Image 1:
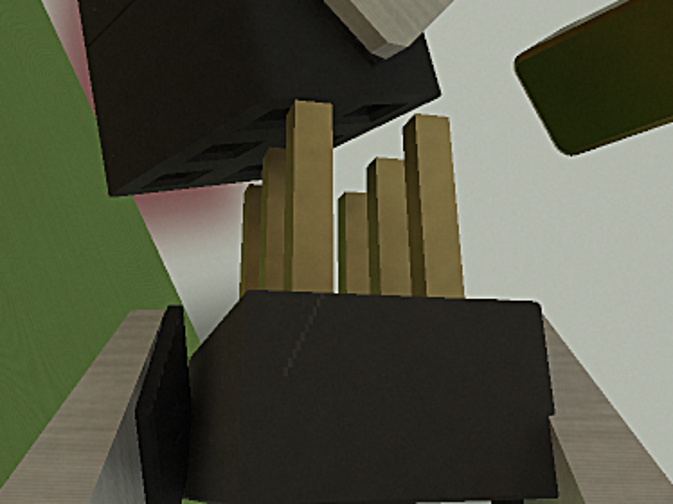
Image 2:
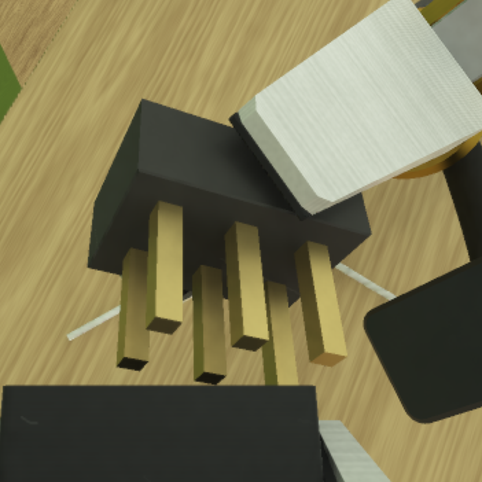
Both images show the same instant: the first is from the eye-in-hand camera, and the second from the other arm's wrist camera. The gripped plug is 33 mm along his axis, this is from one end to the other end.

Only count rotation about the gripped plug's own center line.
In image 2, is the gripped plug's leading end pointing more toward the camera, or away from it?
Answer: Toward
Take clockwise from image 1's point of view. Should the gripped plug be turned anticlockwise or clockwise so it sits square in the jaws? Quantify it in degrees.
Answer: Anticlockwise, 15.9°
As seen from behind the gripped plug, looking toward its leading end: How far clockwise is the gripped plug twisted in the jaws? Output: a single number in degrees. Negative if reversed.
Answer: +15.9
